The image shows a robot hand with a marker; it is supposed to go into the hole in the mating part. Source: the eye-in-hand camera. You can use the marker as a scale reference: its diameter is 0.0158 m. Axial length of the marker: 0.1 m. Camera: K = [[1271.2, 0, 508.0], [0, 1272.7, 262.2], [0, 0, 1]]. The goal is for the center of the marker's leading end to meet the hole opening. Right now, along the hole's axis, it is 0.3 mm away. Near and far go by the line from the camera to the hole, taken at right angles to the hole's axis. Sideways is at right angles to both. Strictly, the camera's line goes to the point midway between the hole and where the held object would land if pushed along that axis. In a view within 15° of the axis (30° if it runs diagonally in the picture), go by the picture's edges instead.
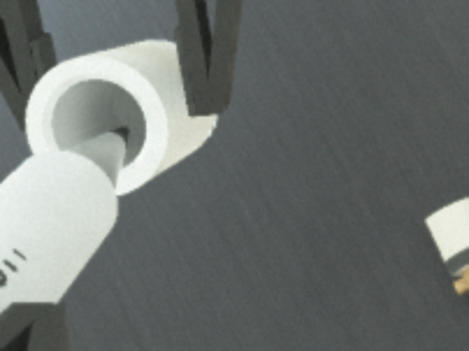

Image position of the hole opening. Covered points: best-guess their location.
[97, 127]
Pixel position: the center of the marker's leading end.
[125, 130]
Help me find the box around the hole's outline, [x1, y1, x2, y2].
[49, 79, 144, 174]
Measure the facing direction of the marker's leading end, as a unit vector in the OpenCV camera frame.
[0.00, -0.41, 0.91]
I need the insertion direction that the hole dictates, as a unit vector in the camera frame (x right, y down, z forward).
[-0.01, -0.24, 0.97]
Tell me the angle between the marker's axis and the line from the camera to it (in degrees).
24.7°
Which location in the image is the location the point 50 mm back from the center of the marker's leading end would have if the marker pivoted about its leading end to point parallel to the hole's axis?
[19, 180]
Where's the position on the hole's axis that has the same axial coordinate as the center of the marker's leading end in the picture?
[96, 127]
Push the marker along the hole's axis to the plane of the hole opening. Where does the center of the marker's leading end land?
[125, 130]
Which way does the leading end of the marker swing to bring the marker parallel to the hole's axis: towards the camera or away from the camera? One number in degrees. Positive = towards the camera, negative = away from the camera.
-4.9
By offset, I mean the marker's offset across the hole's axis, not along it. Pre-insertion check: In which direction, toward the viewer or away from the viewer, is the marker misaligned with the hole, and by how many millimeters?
Toward the viewer, 4.3 mm
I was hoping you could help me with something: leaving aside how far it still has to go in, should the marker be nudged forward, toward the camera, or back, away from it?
back
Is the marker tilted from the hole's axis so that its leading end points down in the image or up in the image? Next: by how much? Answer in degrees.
up, 9.6°
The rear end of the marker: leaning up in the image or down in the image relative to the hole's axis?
down
